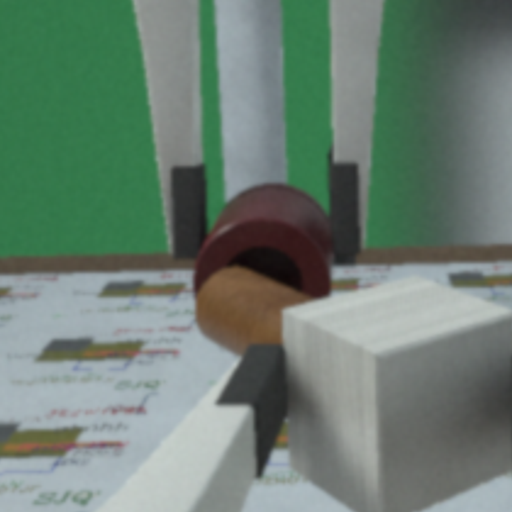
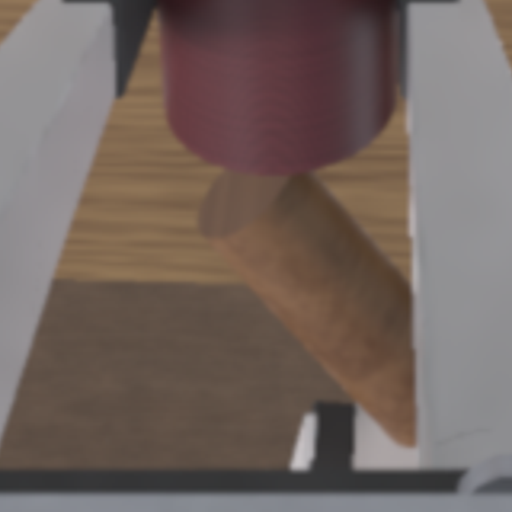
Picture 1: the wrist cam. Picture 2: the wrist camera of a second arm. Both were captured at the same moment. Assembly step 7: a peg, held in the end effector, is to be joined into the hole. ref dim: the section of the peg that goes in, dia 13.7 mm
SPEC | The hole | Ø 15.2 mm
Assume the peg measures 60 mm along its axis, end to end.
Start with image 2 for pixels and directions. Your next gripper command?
Swing the peg's rear end 34° left and 6° farther from the camera, pivoting on its tip. Move the peg 4.5 mm right. Then slide it straight in.
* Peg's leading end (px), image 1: (230,305)
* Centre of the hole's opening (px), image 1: (262,284)
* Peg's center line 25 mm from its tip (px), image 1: (307,344)
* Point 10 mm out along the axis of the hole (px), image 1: (257,302)
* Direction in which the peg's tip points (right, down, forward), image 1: [-0.64, -0.14, 0.76]
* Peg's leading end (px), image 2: (245,187)
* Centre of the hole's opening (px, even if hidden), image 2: (281,96)
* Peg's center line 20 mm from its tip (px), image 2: (346,300)
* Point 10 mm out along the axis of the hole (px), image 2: (283,168)
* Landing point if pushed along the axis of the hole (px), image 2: (241,99)
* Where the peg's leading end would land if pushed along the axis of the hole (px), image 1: (238,283)
